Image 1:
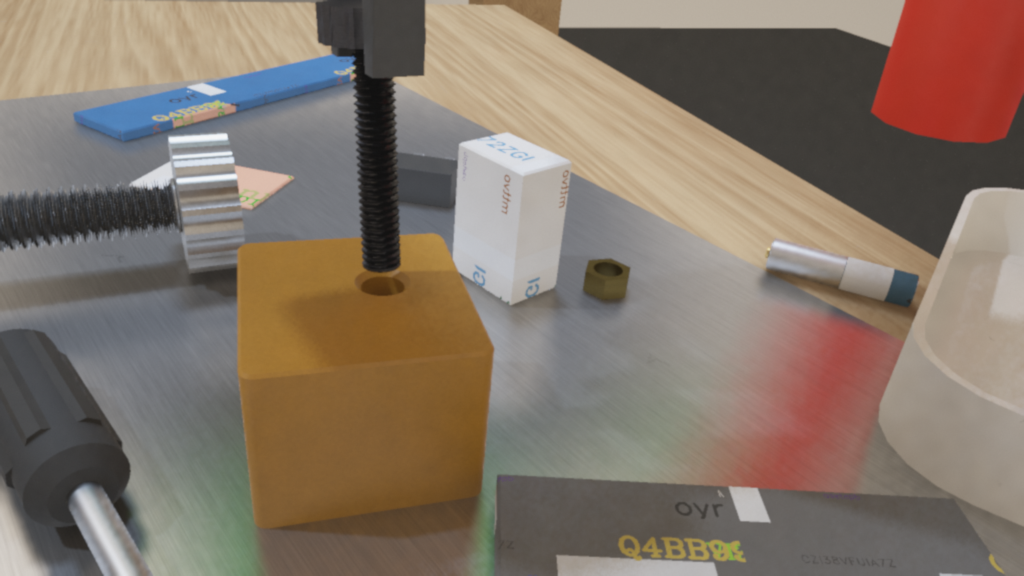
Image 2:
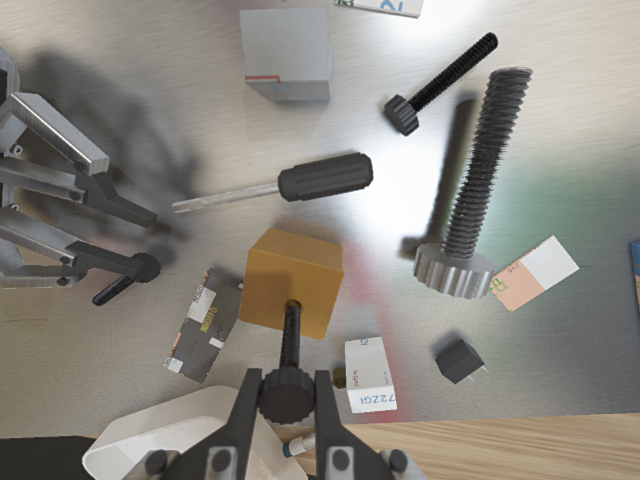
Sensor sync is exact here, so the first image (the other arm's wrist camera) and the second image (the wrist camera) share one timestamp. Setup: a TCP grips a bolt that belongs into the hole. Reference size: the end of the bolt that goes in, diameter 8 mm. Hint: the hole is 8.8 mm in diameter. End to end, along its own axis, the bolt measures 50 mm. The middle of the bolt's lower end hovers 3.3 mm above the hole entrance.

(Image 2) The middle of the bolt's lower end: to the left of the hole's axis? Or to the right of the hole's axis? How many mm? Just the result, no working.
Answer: 1 mm right
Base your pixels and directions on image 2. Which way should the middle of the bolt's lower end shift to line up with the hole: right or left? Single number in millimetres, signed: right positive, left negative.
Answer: -1
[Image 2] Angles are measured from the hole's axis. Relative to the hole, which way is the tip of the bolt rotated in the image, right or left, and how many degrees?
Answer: Left, 7 degrees
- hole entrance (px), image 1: (382, 281)
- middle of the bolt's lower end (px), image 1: (381, 265)
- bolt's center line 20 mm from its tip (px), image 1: (377, 169)
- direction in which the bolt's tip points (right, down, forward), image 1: [-0.03, 0.91, 0.41]
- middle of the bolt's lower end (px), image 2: (293, 312)
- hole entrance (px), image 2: (292, 308)
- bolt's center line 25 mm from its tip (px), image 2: (290, 348)
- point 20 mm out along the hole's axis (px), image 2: (285, 334)
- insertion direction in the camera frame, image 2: [0.06, -0.33, 0.94]
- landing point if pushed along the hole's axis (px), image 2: (294, 308)
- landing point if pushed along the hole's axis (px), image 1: (381, 280)
